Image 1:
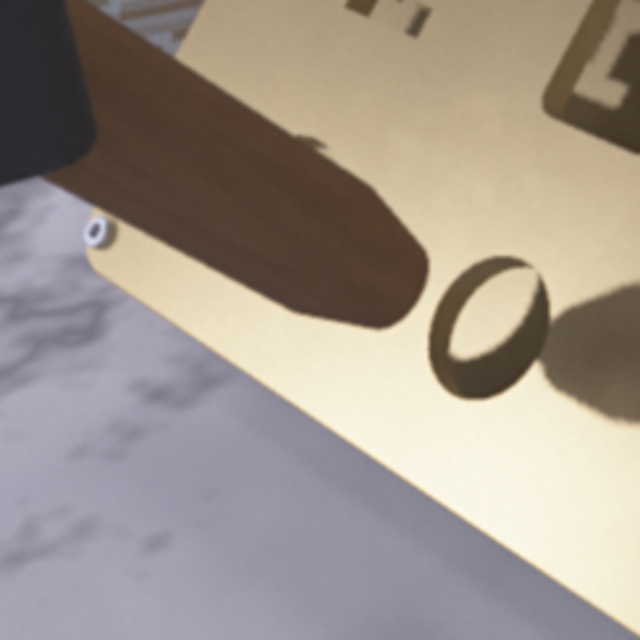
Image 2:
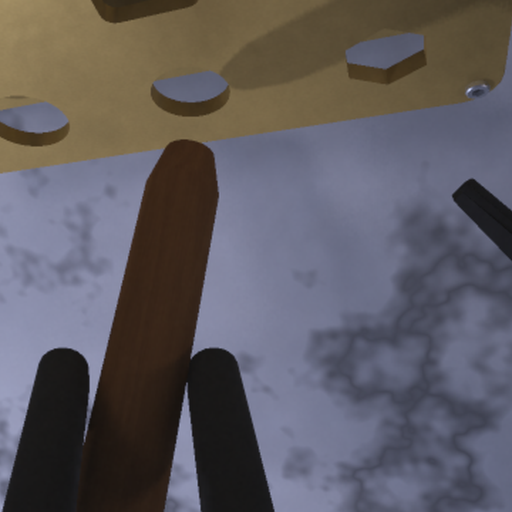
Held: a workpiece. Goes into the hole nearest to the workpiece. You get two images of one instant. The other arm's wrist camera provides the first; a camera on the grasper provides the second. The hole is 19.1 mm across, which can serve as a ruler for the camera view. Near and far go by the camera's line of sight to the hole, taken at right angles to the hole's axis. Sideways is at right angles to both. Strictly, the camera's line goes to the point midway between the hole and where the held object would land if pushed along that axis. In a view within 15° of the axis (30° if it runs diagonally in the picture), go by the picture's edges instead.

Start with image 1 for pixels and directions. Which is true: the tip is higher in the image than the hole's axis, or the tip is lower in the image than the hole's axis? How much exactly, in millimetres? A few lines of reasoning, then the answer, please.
Tip at (393, 285), hole at (487, 327)
Gap along the axis ≈ 17.2 mm
Pushed straight in, it lands at (486, 332)
Its miss has a component of 4.5 px toward the bottom of the picture
Scale that way ≈ 8.08 px/mm
Offset = 4.5 / 8.08 = 0.6 mm
So: Lower, 0.6 mm

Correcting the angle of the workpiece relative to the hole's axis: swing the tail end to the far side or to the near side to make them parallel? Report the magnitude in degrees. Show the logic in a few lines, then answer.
Tip at (393, 285)
30 mm back along its center line: (176, 157)
If it were straight, that would be at (189, 182)
The difference has a component of 25.7 px to the far side
At about 6.36 px/mm, that's 25.7 / 6.36 = 4.0 mm
Its tail end leans asin(4.0 / 30) = 8° that way, so its tip points to the near side
So: Near side, 8 degrees

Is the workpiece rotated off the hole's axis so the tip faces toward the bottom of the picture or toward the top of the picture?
Down
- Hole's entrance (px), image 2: (190, 93)
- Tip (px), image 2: (189, 154)
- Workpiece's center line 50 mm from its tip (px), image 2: (145, 366)
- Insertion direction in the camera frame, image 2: [0.06, -0.87, 0.48]
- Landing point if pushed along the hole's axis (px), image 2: (191, 94)
